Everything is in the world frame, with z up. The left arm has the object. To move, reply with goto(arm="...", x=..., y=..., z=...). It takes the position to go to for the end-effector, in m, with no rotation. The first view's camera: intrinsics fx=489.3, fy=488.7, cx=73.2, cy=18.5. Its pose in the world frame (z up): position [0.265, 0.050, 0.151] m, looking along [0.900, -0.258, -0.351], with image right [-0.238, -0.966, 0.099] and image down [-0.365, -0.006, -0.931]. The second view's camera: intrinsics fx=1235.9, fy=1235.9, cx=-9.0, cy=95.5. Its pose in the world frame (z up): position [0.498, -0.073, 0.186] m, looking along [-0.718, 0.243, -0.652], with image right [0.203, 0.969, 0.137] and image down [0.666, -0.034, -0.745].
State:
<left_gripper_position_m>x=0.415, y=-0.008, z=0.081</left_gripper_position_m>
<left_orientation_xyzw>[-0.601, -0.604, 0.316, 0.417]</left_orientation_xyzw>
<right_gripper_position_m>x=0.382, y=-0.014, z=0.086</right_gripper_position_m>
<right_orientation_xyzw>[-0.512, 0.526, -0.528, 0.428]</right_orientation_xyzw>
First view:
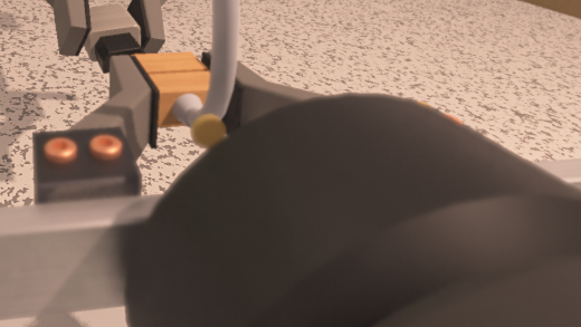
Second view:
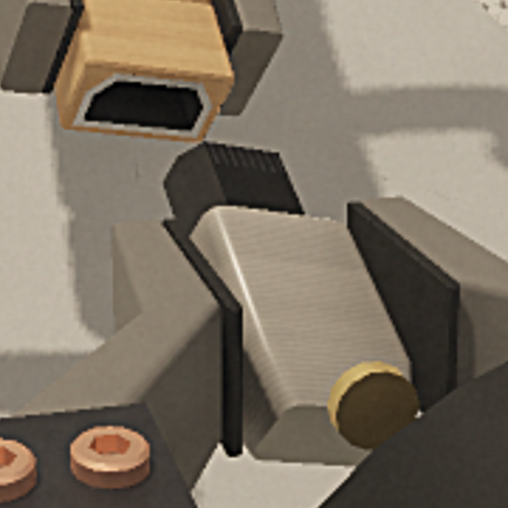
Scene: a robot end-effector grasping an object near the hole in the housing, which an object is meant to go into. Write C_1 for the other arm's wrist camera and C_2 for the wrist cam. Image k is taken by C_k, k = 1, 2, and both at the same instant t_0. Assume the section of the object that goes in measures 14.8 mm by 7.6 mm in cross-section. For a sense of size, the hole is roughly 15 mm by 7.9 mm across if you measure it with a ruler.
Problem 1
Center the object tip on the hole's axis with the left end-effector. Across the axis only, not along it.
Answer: goto(arm="left", x=0.414, y=-0.017, z=0.081)
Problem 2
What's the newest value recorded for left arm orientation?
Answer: [-0.601, -0.604, 0.316, 0.417]
